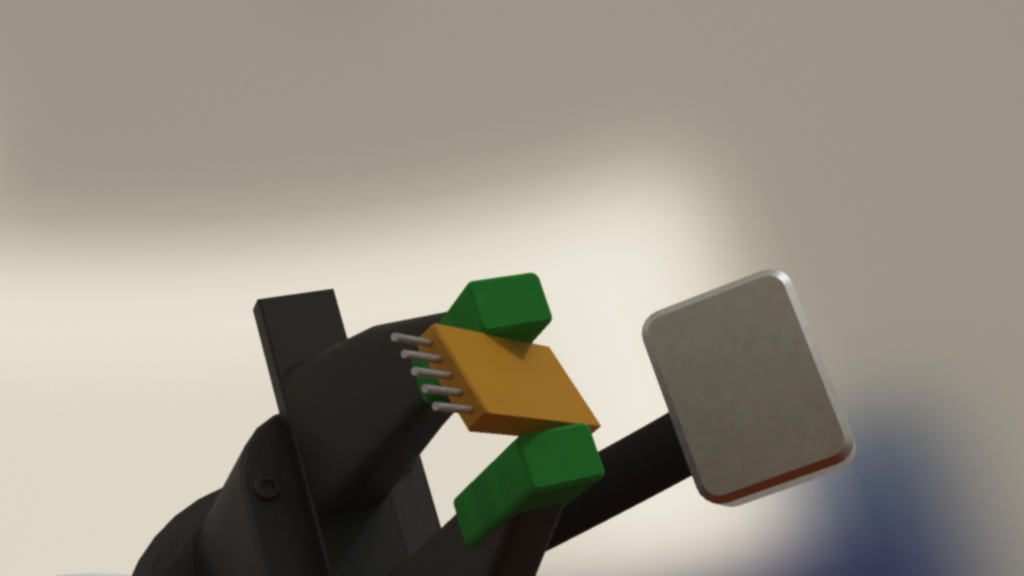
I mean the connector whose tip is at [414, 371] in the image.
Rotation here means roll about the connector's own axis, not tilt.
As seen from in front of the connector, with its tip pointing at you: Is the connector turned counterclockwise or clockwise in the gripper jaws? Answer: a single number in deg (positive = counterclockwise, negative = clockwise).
+15.3
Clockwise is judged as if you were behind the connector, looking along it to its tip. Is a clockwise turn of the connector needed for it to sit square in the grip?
No
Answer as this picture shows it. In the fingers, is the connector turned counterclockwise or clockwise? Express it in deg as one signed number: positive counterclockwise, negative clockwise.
+15.3
